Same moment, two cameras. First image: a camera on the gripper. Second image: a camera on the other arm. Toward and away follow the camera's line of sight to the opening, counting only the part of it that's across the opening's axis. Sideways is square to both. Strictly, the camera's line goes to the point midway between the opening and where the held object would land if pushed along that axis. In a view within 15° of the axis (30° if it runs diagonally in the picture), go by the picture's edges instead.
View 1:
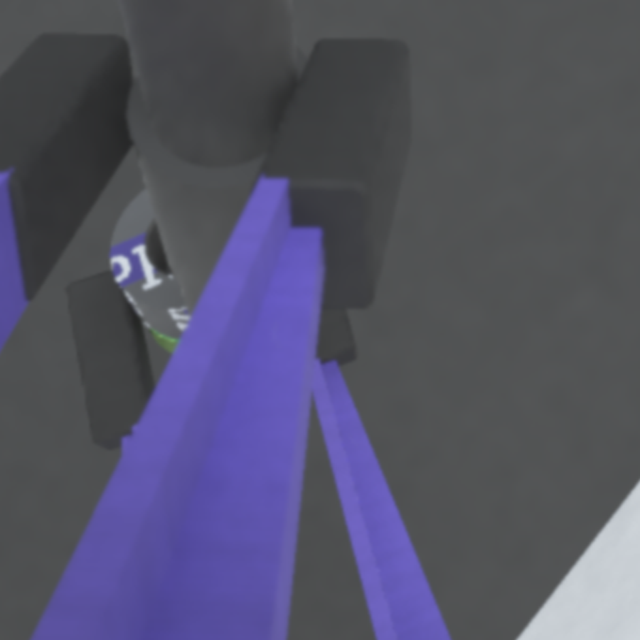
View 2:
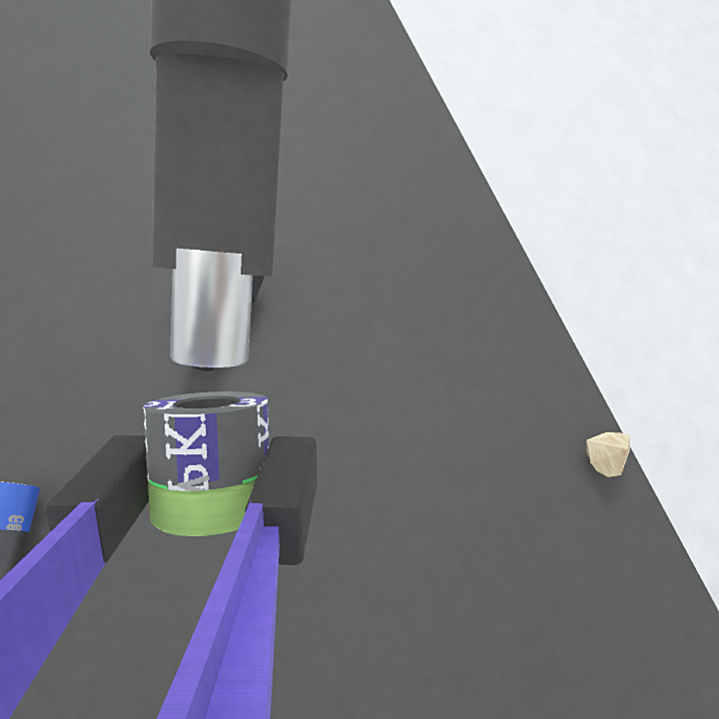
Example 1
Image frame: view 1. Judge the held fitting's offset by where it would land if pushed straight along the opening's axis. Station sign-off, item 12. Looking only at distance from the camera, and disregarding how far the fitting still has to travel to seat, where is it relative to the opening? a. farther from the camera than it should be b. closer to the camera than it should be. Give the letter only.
b
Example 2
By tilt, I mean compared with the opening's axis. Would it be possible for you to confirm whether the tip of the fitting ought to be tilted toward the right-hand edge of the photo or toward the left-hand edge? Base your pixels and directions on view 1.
It ought to be tilted toward the right-hand edge.
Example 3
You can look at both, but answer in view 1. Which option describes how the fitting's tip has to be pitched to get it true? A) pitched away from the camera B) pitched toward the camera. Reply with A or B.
B
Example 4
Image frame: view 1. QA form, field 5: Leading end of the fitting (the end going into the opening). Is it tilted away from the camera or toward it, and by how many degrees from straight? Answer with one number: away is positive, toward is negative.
4°
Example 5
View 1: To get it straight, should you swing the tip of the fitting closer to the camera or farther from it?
closer
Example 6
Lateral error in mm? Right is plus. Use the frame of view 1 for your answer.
3.4 mm
